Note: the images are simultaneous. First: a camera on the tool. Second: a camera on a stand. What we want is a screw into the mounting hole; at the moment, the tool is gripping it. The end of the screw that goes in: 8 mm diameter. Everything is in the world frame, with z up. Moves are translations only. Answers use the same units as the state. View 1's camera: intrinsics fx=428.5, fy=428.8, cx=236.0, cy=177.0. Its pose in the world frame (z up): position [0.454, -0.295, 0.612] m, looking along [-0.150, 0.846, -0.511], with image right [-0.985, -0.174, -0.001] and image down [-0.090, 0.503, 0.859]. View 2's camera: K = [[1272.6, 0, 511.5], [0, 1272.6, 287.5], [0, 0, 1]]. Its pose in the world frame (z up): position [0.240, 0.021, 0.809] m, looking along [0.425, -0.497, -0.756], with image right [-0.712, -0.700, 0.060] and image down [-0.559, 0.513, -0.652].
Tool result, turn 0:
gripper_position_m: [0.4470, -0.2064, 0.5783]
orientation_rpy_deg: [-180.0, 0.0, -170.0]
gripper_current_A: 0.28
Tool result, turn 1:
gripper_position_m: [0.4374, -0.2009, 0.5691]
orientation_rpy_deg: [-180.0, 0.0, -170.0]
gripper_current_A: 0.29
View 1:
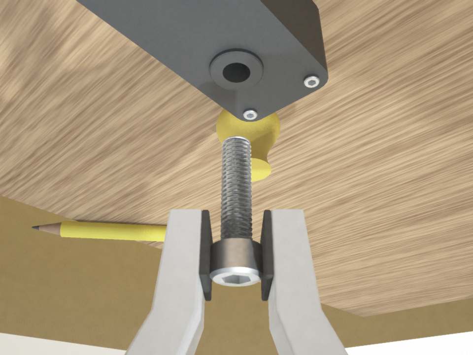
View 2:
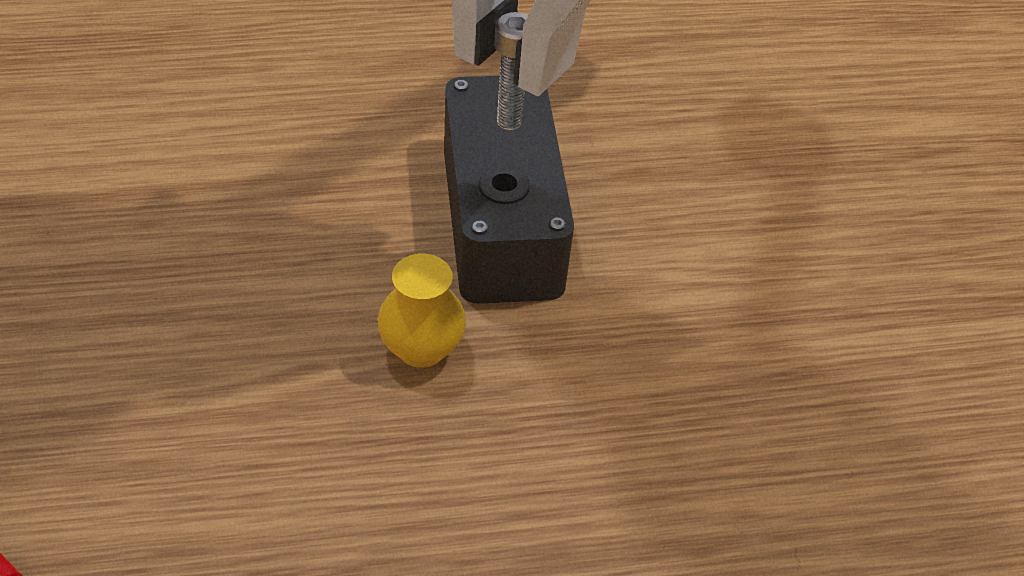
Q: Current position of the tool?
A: [0.4374, -0.2009, 0.5691]
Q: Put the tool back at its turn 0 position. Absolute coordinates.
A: [0.4470, -0.2064, 0.5783]
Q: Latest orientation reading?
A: [-180.0, 0.0, -170.0]
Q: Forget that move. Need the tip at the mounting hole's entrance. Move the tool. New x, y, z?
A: [0.4374, -0.2009, 0.5429]
